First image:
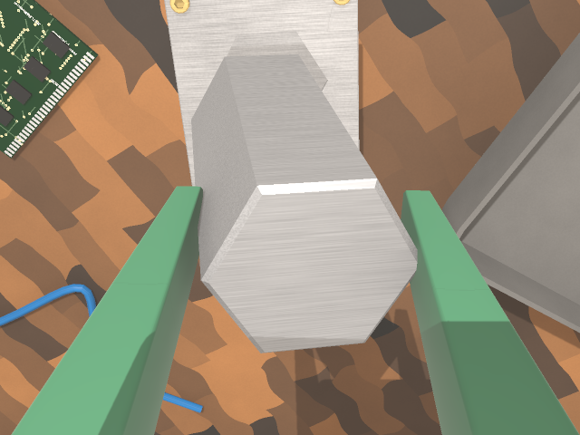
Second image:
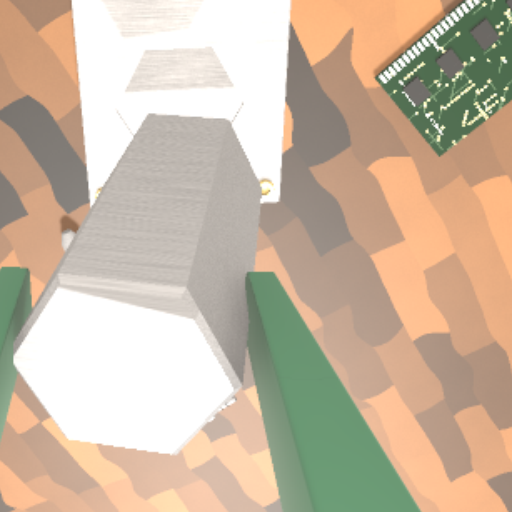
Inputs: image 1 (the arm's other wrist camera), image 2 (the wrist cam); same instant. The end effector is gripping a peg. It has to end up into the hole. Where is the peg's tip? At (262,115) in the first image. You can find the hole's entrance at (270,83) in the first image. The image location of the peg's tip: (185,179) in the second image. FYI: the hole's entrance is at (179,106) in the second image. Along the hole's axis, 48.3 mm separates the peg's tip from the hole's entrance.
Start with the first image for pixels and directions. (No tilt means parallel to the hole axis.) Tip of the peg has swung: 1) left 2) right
1
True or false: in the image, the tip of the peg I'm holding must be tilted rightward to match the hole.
True
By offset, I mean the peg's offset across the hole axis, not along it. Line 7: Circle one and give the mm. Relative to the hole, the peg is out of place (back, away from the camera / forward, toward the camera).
Forward, toward the camera, 6.1 mm
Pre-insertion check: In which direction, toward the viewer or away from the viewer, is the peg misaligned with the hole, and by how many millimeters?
Toward the viewer, 6.1 mm
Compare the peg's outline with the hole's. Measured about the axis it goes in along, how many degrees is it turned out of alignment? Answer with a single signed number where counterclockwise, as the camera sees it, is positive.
-4 degrees
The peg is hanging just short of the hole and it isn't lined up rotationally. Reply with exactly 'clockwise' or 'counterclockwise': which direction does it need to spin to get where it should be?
counterclockwise
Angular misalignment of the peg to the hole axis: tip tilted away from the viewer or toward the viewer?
away
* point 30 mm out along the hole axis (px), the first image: (265,112)
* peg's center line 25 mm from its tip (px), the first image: (273,147)
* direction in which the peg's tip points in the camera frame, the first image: [-0.16, -0.47, 0.87]
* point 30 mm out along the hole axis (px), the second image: (184,136)
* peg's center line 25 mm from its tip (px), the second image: (171,220)
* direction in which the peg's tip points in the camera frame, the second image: [0.19, -0.53, 0.83]
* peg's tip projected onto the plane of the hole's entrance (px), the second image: (177,125)
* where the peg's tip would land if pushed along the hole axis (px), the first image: (270,66)
